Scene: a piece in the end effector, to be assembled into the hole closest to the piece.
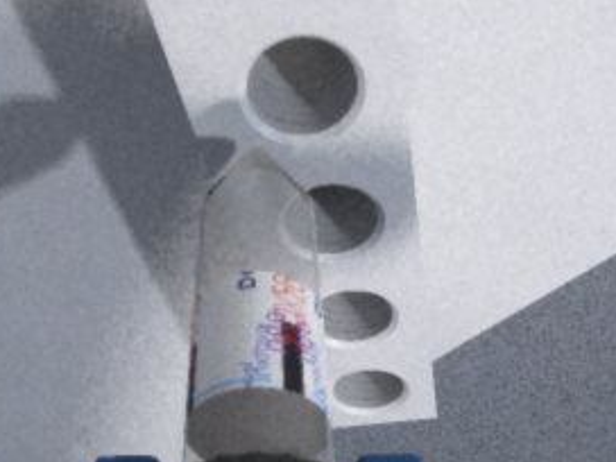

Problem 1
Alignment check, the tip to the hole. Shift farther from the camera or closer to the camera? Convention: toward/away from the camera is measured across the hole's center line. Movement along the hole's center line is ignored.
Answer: Closer
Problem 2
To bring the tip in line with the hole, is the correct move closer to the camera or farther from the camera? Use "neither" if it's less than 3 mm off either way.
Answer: Closer
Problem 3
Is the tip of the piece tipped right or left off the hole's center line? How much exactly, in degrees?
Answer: 2° left
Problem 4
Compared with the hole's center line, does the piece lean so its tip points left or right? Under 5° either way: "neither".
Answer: neither
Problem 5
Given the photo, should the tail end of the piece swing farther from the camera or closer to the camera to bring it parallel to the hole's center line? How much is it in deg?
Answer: 5° farther
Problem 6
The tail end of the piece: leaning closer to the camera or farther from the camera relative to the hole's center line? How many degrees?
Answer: 5° closer
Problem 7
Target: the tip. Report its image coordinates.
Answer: [256, 158]
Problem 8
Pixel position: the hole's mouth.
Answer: [301, 93]
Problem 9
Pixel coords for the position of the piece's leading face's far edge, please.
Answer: [256, 169]
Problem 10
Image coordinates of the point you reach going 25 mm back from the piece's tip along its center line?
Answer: [257, 225]
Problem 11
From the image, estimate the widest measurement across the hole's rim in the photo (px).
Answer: 112
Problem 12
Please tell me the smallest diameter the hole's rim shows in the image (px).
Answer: 98
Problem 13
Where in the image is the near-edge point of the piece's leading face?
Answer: [256, 146]
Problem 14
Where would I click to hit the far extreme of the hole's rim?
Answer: [299, 139]
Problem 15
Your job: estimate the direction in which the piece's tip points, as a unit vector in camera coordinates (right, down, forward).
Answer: [-0.01, -0.76, 0.65]
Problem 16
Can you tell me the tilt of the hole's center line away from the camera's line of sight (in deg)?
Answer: 35
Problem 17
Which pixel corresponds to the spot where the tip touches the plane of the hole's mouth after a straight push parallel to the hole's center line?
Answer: [258, 130]
